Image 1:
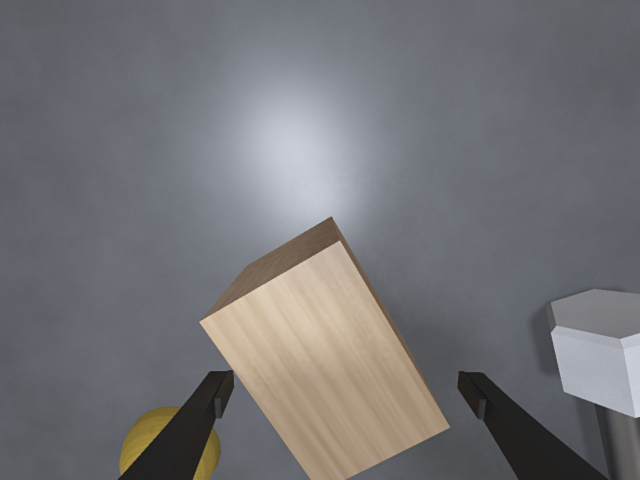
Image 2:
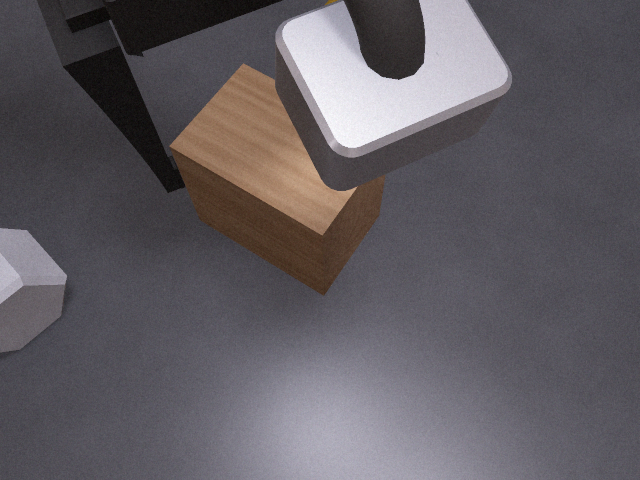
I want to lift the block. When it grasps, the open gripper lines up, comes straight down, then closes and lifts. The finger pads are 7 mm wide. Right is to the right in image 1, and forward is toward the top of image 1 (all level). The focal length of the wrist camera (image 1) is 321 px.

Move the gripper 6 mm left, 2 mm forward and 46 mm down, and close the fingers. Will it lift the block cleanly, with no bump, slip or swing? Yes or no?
Yes

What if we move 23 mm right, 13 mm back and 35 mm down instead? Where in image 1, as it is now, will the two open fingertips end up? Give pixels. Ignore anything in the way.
[302, 357] and [471, 358]

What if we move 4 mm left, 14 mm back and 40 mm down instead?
[248, 352] and [411, 353]
